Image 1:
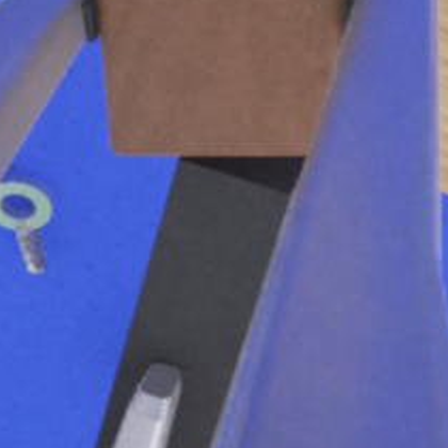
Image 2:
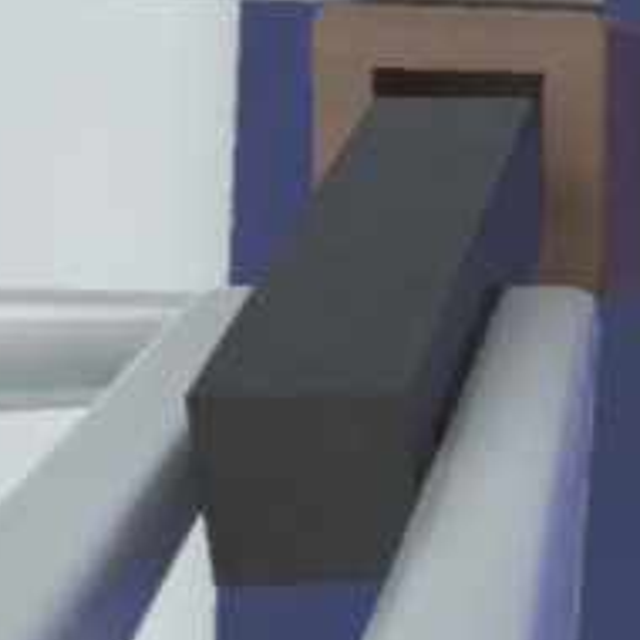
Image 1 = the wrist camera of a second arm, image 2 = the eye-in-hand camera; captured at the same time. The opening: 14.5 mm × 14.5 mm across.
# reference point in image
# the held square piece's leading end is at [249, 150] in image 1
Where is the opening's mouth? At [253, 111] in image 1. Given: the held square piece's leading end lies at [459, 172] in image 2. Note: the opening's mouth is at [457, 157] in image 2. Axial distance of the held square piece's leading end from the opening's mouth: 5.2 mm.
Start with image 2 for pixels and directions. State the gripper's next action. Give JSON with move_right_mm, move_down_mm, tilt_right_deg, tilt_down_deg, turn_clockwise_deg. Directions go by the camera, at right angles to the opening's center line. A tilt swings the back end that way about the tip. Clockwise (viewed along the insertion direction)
{"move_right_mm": -1.4, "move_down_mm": -1.2, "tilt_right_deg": -3, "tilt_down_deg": -19, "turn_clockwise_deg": 1}
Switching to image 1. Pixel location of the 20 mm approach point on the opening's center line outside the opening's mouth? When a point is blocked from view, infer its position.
[263, 276]
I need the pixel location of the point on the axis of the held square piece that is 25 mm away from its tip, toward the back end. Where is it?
[193, 330]
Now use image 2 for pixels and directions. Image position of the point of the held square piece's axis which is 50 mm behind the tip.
[320, 463]
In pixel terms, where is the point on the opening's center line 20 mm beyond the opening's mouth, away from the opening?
[391, 161]
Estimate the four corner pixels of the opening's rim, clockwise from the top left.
[372, 67], [544, 72], [542, 247], [371, 241]
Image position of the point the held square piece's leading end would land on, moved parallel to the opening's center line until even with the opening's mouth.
[474, 171]
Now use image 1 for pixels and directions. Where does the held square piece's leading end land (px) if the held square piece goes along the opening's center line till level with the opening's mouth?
[246, 106]
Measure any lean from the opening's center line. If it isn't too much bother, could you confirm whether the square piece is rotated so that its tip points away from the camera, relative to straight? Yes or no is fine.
No
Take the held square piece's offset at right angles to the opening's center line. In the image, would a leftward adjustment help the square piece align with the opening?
No
